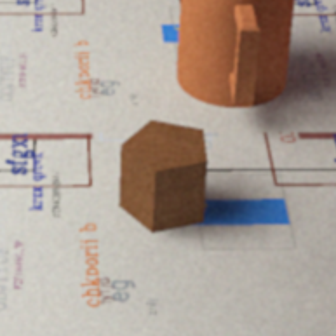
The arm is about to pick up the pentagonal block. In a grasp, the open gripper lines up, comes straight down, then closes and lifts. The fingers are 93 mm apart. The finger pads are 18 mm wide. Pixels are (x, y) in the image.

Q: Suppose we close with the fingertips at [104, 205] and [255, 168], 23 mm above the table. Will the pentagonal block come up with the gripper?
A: Yes
